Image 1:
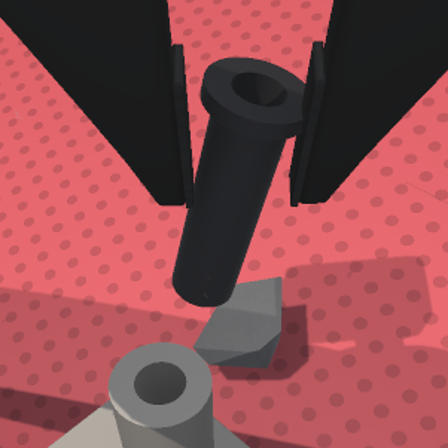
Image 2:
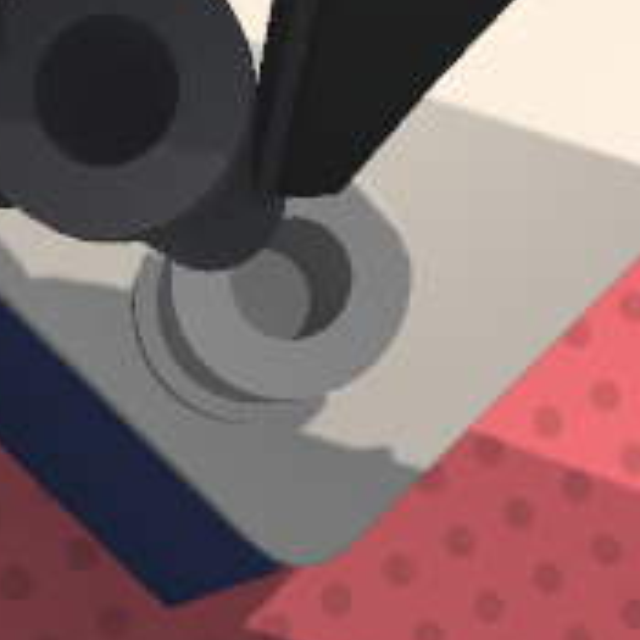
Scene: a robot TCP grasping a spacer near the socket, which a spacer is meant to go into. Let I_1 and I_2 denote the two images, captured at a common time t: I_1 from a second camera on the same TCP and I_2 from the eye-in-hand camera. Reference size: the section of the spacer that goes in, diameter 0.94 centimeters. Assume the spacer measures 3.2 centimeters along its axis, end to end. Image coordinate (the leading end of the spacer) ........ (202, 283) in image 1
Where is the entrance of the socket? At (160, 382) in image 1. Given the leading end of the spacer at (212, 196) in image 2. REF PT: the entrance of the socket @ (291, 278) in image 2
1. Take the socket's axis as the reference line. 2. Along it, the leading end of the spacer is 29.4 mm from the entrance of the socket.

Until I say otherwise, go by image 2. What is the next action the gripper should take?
Tilt the spacer's tail end 13.1° to the right, pivoting on its tip. Shift the spacer 9.0 mm to the right and 2.5 mm toward the bottom of the picture. Then push it straight in.
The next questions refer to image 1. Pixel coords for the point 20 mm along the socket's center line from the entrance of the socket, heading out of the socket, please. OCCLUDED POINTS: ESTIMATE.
(150, 312)
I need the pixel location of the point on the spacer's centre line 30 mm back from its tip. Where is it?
(255, 103)
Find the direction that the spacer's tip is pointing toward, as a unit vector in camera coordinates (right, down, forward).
[-0.21, 0.58, 0.79]
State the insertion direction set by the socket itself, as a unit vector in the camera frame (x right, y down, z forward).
[0.02, 0.60, 0.80]
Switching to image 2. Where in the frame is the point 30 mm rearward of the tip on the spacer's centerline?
(114, 98)
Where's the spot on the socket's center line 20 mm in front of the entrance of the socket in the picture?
(330, 252)
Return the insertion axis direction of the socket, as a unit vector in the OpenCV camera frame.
[0.01, -0.11, 0.99]
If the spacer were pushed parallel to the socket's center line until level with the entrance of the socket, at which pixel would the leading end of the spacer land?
(181, 247)
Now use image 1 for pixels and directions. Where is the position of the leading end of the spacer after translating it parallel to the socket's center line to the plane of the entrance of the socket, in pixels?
(207, 393)
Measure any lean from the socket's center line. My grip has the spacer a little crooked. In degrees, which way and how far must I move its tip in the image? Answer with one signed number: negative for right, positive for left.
-13.0°
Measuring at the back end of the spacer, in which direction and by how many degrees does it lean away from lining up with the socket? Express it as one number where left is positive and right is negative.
-13.0°
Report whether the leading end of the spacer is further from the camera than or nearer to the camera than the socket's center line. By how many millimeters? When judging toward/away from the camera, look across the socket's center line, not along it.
nearer, 3.5 mm
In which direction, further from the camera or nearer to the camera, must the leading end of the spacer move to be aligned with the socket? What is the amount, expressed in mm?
further, 3.5 mm
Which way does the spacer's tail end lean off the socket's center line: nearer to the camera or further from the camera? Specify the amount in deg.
nearer, 1.9°
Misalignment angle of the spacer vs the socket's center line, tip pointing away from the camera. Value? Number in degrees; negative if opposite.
1.9
